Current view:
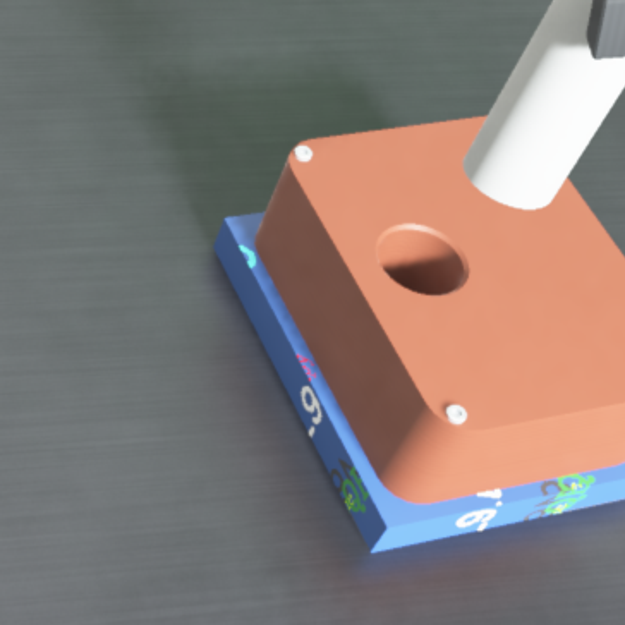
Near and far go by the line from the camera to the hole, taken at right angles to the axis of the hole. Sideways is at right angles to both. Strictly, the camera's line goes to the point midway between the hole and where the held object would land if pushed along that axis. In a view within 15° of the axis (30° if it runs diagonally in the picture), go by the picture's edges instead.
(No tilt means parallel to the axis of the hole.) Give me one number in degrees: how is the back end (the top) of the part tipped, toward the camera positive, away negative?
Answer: -8°
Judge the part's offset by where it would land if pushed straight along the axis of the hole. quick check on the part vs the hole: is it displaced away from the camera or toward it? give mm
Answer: toward the camera, 16.6 mm
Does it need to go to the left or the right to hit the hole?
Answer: left
